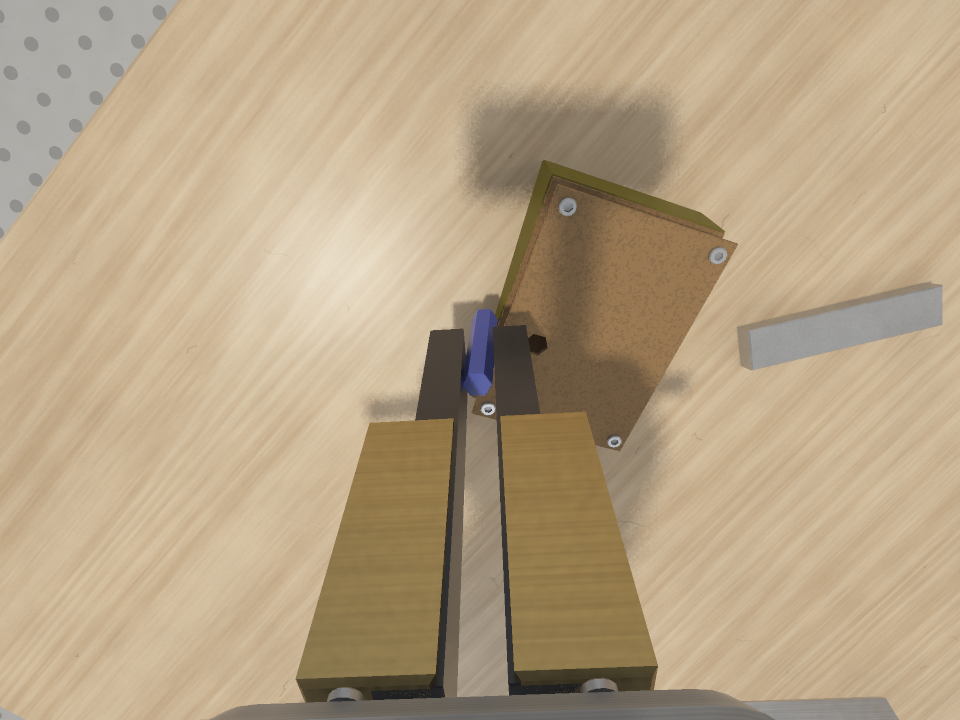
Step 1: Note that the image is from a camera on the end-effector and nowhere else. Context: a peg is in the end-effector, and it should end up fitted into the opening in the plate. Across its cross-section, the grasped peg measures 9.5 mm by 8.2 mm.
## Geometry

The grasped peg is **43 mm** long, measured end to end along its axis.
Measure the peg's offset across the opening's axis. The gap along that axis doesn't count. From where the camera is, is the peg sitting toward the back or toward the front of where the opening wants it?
front
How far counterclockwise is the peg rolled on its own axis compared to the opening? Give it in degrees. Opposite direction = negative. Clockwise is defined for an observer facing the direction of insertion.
21
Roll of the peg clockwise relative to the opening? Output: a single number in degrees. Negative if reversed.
-21
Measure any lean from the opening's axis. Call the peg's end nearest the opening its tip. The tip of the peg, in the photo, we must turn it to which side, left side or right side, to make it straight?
left
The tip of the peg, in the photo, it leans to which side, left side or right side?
right
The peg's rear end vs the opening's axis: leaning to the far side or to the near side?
far side
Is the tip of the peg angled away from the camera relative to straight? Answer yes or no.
no
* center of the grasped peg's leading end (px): (484, 318)
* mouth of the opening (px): (535, 344)
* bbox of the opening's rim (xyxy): [524, 334, 547, 355]
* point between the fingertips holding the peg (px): (480, 353)
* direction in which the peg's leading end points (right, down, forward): [0.06, -0.54, 0.84]
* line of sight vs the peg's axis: 28°
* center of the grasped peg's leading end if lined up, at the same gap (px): (536, 347)
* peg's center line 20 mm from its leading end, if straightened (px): (485, 344)
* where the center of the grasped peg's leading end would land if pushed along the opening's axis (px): (484, 316)
